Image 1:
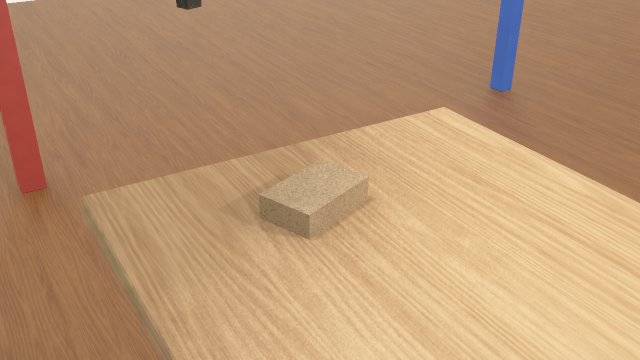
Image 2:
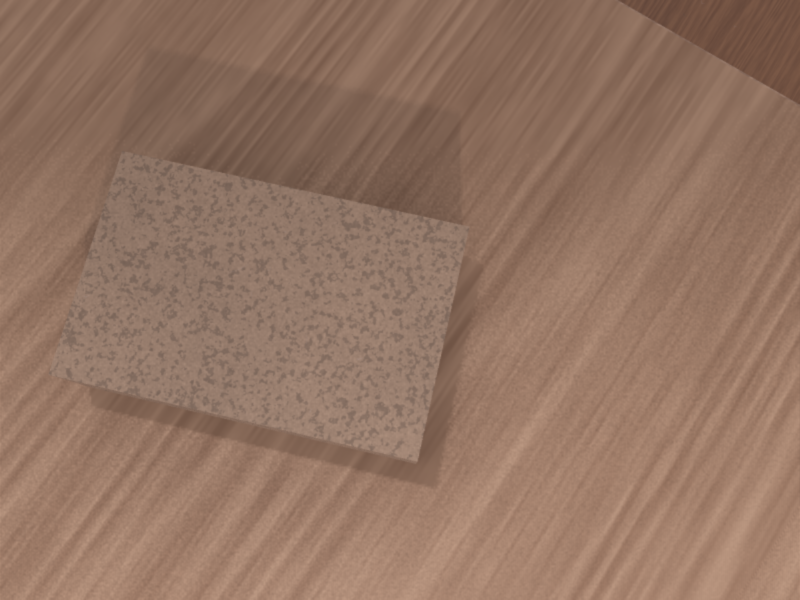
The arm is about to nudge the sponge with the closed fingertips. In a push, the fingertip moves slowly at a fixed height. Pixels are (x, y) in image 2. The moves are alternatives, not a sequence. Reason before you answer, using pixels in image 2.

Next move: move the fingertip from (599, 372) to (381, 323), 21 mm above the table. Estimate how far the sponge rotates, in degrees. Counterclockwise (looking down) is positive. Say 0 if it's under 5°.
Center of mass: (271, 310)
Looking along the push, its line passes 2 mm right of the center of mass.
That leaves almost no lever to turn it.
Answer: 0

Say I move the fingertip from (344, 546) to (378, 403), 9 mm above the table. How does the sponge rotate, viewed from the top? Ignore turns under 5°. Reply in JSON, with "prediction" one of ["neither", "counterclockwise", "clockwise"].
Center of mass: (271, 310)
Looking along the push, its line passes 36 mm right of the center of mass.
Pushing on the right turns it counterclockwise.
Answer: {"prediction": "counterclockwise"}

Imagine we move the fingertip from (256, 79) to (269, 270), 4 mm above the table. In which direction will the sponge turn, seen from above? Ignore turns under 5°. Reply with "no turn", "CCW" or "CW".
Center of mass: (271, 310)
Looking along the push, its line passes 1 mm right of the center of mass.
That leaves almost no lever to turn it.
Answer: no turn

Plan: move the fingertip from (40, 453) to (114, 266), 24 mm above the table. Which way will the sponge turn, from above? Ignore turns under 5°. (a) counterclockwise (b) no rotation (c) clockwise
Center of mass: (271, 310)
Looking along the push, its line passes 43 mm left of the center of mass.
Pushing on the left turns it clockwise.
Answer: c

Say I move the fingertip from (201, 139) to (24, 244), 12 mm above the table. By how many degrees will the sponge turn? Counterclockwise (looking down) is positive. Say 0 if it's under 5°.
Center of mass: (271, 310)
Looking along the push, its line passes 58 mm right of the center of mass.
Pushing on the right turns it counterclockwise.
Answer: 21

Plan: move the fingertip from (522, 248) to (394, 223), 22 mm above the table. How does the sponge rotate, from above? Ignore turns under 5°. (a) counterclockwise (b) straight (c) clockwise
Center of mass: (271, 310)
Looking along the push, its line passes 30 mm right of the center of mass.
Pushing on the right turns it counterclockwise.
Answer: a
